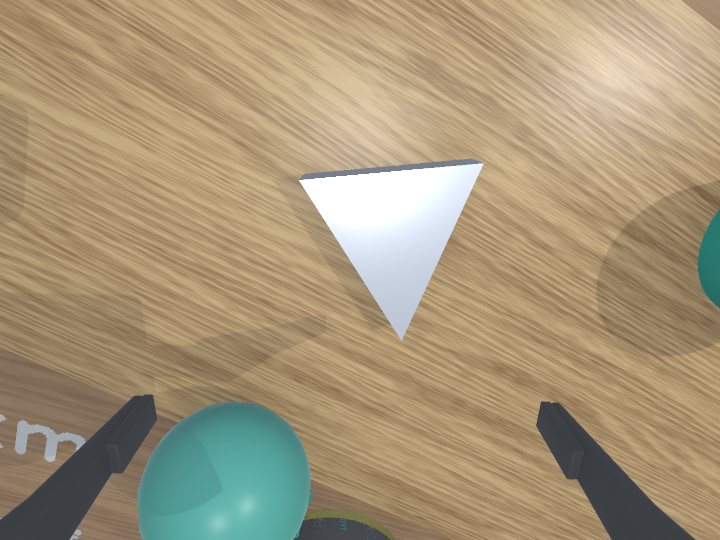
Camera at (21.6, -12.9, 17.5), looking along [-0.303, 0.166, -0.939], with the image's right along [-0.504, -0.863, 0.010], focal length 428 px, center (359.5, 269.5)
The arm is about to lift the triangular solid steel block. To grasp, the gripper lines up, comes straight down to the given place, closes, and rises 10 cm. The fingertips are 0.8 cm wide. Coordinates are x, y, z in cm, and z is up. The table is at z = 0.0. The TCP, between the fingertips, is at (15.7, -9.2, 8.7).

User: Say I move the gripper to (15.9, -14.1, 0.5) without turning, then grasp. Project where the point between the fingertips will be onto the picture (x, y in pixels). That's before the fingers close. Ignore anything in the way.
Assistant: (452, 224)

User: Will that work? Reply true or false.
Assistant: false

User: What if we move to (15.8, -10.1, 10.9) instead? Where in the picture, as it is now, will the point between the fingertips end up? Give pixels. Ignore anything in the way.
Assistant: (384, 461)

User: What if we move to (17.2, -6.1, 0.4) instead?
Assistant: (272, 291)
